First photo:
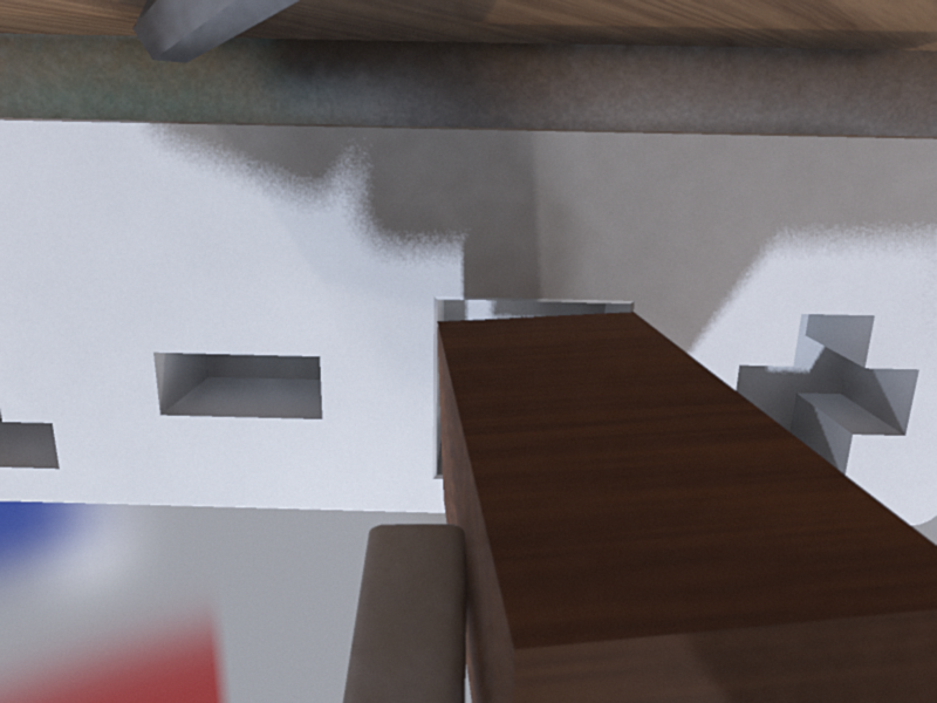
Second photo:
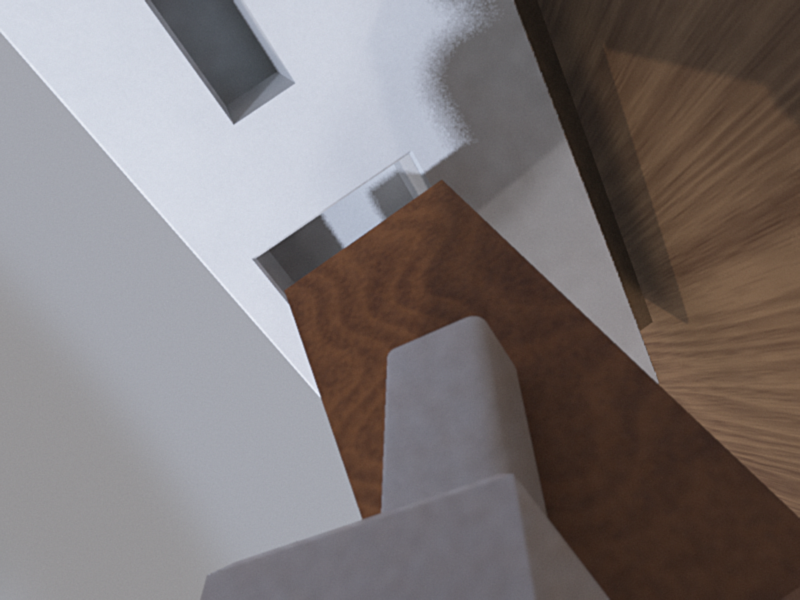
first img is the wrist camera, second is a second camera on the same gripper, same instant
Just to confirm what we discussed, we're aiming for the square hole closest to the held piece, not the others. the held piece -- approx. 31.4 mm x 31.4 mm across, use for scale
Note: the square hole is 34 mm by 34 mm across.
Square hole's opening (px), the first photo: [529, 393]
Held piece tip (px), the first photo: [535, 408]
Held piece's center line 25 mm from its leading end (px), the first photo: [574, 484]
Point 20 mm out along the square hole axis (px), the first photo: [538, 436]
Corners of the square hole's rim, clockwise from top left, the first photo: [437, 299], [631, 304], [615, 481], [435, 476]
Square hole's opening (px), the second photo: [379, 275]
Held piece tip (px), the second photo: [406, 296]
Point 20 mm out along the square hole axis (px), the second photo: [413, 320]
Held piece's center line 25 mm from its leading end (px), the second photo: [465, 386]
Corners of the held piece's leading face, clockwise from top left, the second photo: [284, 290], [441, 179], [509, 301], [378, 392]
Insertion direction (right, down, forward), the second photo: [-0.31, -0.42, 0.85]
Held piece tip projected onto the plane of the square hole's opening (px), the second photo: [386, 270]
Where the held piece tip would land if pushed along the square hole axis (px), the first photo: [530, 384]
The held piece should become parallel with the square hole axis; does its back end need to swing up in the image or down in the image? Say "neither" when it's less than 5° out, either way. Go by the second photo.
Up
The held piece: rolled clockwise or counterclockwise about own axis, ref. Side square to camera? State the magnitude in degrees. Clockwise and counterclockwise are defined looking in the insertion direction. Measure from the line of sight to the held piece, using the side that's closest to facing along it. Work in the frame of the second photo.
2° counterclockwise
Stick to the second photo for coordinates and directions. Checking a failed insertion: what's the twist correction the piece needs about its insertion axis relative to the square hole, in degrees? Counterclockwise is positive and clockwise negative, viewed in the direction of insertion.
-2°
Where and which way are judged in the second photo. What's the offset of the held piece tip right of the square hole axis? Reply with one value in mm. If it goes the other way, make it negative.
1.5
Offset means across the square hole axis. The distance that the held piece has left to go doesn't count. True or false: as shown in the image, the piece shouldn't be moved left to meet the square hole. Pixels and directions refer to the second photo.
False
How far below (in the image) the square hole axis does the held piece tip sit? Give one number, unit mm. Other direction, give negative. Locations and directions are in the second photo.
-0.8
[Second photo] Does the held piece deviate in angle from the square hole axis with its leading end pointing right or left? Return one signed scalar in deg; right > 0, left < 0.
-1
